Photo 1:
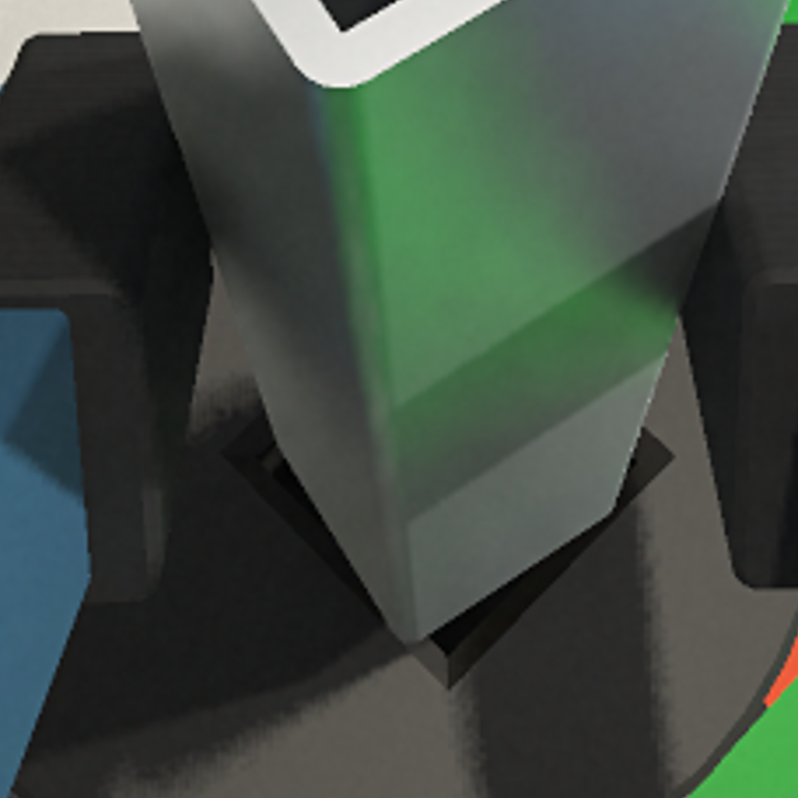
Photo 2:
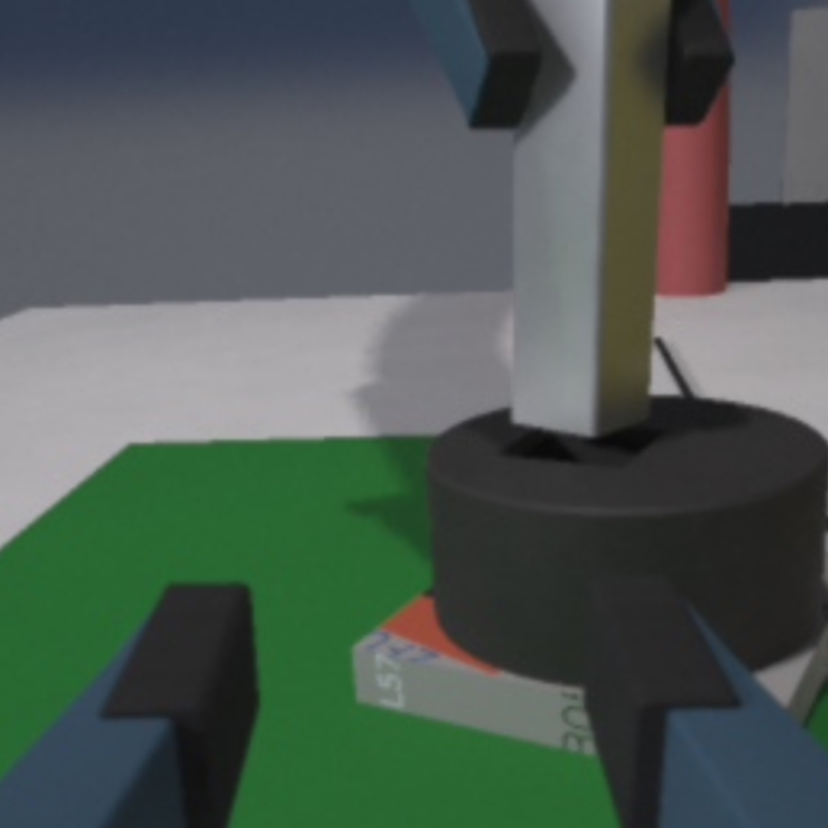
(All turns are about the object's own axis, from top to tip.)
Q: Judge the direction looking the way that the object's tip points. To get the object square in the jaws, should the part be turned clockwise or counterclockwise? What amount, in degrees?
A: 32.0° clockwise
